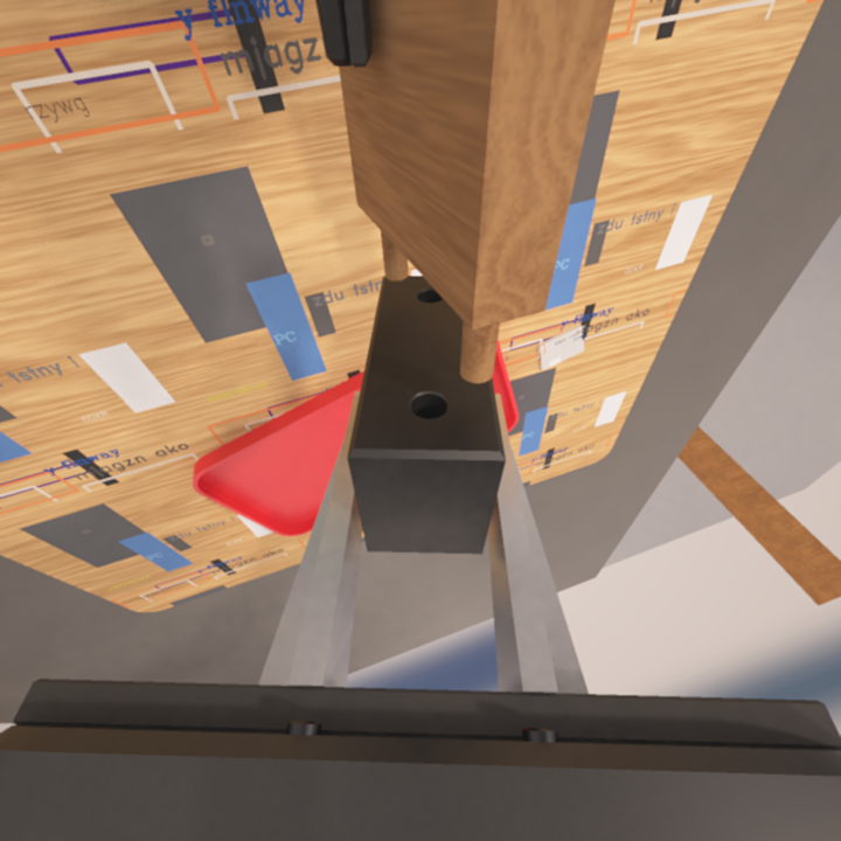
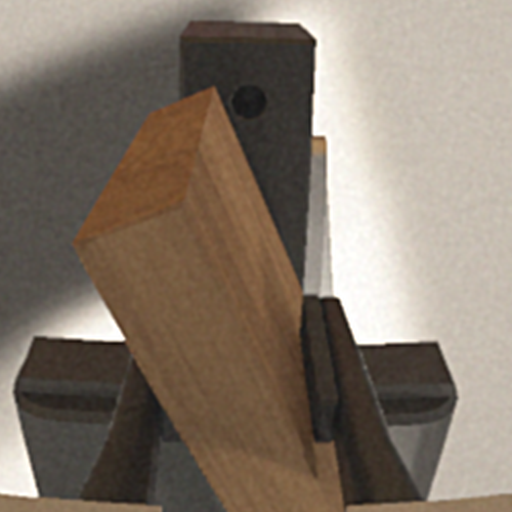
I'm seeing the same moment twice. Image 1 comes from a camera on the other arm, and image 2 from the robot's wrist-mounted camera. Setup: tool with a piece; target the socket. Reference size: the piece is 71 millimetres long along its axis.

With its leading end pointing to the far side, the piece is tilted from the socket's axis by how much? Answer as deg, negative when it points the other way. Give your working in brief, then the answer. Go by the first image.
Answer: If it were straight, the piece would be seen about 59° from end-on
It's seen about 58° from end-on
Its tail end leans 59 - 58 = 1° to the near side, so its leading end points to the far side
=> 1
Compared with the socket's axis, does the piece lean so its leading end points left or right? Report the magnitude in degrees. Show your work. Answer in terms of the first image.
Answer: Leading end at (430, 318)
30 mm back along its center line: (428, 157)
If it were straight, that would be at (433, 157)
The difference has a component of 5.0 px left
At about 6.06 px/mm, that's 5.0 / 6.06 = 0.8 mm
Its tail end leans asin(0.8 / 30) = 2° that way, so its leading end points right
=> Right, 2 deg
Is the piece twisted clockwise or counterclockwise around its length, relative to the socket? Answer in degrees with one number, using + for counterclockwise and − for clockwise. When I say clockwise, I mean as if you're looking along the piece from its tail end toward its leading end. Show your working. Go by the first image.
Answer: Across its leading end, its midline runs from (418, 321) to (442, 315)
Matched to the socket, that would run from (417, 318) to (443, 318)
So it's rolled about 24° counterclockwise
=> 24
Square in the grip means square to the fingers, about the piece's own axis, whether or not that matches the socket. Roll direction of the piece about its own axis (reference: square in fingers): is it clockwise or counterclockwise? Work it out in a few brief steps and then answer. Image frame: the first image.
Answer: Across its leading end, its midline runs from (418, 321) to (442, 315)
Square in the fingers, that would run from (417, 318) to (443, 318)
So it's rolled about 24° counterclockwise
=> Counterclockwise
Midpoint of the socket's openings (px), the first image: (429, 341)
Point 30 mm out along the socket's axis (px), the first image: (432, 198)
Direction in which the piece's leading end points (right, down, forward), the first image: [0.03, 0.69, 0.72]
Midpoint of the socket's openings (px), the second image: (246, 201)
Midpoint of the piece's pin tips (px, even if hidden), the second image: (247, 213)
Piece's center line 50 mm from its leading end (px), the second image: (245, 347)
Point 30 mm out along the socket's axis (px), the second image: (250, 262)
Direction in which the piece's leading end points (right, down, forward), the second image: [0.02, -0.29, 0.96]
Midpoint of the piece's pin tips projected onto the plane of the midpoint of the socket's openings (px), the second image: (246, 202)
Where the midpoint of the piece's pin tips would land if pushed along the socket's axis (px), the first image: (429, 341)
